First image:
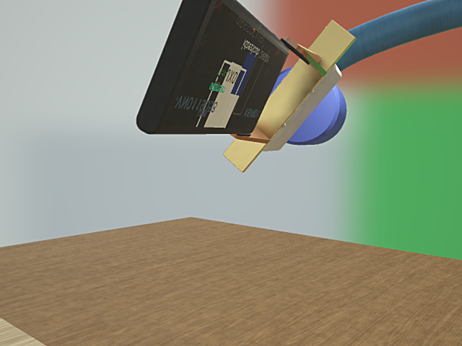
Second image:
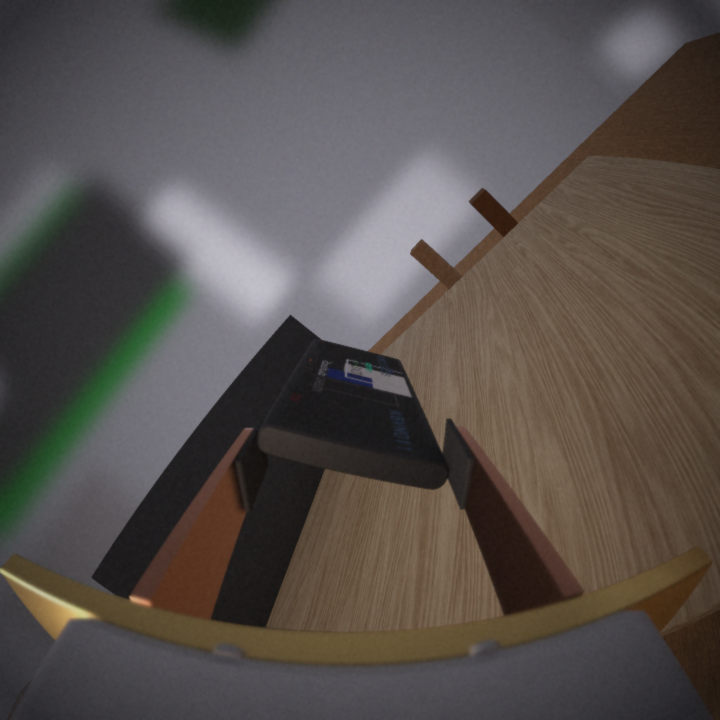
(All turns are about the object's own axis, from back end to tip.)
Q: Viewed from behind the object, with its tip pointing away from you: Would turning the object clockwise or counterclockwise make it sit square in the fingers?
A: counterclockwise
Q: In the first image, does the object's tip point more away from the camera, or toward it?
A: toward
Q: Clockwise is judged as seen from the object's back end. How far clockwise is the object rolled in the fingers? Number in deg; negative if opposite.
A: 15
